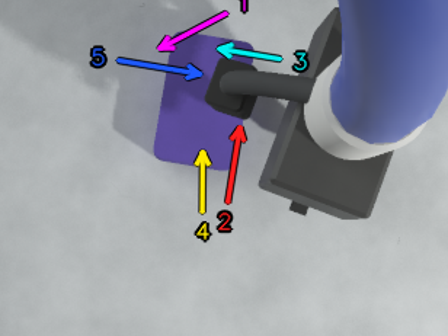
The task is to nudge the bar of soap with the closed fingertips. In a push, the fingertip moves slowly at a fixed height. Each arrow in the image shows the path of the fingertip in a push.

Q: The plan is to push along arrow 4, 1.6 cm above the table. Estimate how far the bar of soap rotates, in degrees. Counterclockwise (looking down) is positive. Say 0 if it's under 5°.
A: 0
